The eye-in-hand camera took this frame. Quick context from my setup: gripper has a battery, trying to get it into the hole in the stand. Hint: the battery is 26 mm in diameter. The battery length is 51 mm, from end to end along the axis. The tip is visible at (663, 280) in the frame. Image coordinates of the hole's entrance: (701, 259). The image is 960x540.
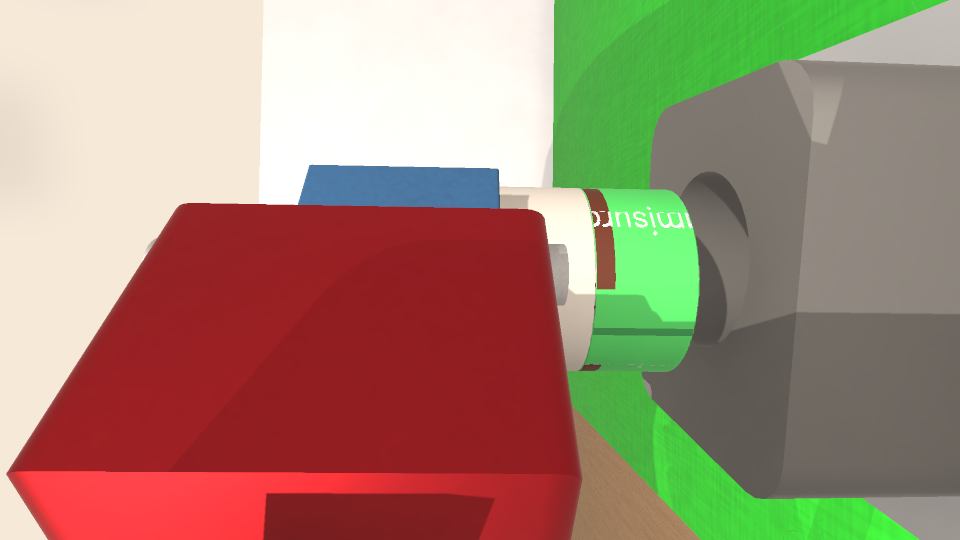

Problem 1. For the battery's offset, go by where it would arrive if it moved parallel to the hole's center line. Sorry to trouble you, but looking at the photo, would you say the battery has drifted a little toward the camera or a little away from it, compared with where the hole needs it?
toward

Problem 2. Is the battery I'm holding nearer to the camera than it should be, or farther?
It's nearer than it should be.

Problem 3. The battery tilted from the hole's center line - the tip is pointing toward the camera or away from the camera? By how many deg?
toward, 2 deg

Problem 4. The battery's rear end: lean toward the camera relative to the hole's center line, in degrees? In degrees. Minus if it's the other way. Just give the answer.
-2

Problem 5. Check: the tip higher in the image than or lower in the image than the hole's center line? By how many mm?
lower, 3.2 mm

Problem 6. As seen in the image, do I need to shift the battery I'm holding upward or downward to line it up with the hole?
upward

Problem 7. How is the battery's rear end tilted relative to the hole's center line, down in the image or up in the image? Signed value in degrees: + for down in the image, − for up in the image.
0

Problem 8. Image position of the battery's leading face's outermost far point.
(636, 278)

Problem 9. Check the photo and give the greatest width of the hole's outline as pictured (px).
175 px

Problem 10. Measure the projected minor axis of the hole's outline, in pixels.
82 px

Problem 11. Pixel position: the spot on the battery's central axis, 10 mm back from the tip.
(594, 279)

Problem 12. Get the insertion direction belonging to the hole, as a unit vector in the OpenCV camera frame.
[1.00, 0.01, 0.06]

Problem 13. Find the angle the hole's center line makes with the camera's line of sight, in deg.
65 deg

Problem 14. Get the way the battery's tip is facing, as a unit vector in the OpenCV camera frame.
[1.00, 0.02, 0.03]

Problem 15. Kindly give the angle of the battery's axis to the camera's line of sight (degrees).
70 deg

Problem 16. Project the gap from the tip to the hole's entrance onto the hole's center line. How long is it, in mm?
7.6 mm

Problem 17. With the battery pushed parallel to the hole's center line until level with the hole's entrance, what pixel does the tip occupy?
(714, 280)

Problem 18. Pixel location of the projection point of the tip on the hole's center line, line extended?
(653, 258)
